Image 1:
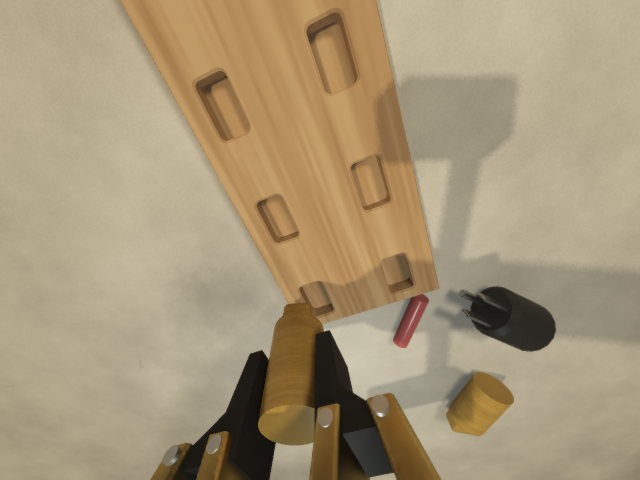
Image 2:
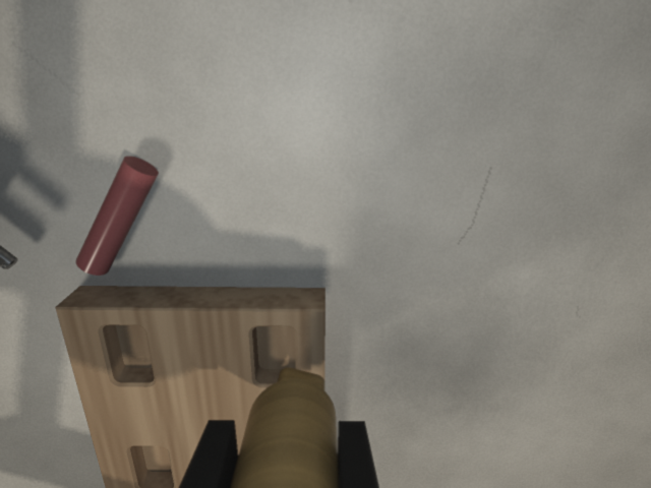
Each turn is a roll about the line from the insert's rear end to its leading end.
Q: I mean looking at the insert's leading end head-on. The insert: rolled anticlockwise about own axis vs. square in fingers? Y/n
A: Yes
